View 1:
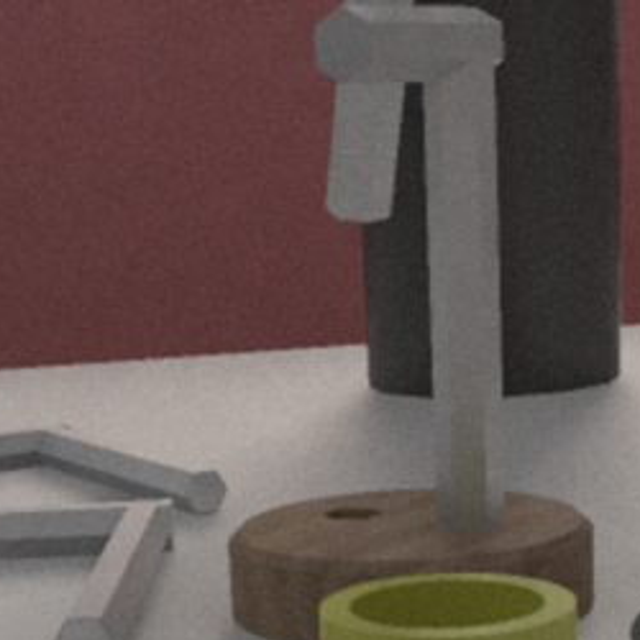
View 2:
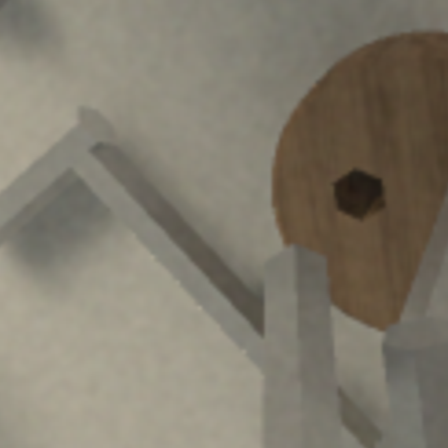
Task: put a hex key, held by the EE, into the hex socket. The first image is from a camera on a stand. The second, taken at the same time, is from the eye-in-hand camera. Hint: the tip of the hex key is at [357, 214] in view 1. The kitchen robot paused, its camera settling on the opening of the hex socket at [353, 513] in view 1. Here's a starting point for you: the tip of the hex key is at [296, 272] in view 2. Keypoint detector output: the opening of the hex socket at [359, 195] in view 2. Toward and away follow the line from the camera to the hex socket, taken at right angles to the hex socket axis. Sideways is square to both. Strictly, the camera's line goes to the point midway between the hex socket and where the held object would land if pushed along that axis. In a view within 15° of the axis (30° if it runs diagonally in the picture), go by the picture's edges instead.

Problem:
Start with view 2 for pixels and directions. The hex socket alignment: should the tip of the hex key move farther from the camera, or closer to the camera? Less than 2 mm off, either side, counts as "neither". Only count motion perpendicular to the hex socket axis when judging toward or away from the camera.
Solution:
farther
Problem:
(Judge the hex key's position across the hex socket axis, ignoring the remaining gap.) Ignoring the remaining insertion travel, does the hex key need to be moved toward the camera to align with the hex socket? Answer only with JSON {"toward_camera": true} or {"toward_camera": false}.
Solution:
{"toward_camera": false}
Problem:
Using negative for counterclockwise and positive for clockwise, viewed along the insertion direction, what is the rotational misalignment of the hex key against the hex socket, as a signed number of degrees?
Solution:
+6°
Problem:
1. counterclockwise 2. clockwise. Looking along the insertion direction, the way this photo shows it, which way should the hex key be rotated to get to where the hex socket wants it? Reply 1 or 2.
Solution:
1
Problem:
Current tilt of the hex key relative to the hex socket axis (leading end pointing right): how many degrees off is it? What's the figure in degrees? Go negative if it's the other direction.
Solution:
-15
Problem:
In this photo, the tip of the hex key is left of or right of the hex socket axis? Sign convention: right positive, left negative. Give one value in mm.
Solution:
-2.3
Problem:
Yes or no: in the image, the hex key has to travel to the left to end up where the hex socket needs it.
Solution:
No
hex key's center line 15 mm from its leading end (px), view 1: [368, 109]
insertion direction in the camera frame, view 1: [0.06, 0.97, 0.25]
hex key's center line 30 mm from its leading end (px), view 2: [301, 395]
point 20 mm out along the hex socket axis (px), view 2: [334, 239]
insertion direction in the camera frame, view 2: [0.12, -0.24, 0.96]
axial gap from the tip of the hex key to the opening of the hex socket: 42.9 mm
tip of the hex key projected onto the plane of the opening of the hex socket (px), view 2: [356, 171]
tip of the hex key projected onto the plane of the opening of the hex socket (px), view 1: [369, 508]
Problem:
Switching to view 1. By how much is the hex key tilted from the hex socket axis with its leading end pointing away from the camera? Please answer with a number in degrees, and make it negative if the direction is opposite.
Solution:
13
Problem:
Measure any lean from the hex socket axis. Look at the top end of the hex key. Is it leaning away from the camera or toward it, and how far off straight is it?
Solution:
Toward the camera, 13 degrees
